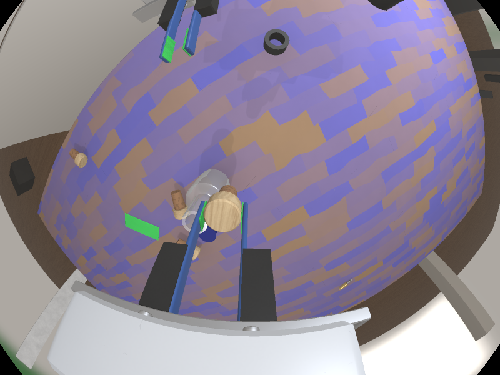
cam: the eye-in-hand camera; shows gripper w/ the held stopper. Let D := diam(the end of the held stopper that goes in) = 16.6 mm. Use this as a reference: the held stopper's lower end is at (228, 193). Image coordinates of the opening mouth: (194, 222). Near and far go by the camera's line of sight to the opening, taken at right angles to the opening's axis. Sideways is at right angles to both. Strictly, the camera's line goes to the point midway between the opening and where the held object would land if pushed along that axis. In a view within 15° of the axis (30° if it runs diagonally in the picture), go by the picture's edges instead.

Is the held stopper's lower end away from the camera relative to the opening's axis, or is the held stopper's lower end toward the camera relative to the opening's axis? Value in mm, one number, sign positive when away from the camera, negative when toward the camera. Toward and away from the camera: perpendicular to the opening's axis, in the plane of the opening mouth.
-39
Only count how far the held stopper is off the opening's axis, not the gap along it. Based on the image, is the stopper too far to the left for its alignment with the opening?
No
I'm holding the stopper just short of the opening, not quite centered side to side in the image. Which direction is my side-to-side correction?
Leftward.
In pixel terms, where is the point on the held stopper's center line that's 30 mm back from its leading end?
(223, 211)
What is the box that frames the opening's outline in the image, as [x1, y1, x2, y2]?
[185, 214, 203, 231]
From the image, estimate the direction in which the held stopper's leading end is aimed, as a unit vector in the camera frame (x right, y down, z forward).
[0.00, -0.36, 0.93]
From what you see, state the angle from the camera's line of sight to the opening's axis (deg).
36°
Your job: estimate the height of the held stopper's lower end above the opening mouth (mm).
0 mm
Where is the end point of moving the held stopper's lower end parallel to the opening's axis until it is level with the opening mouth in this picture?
(228, 193)
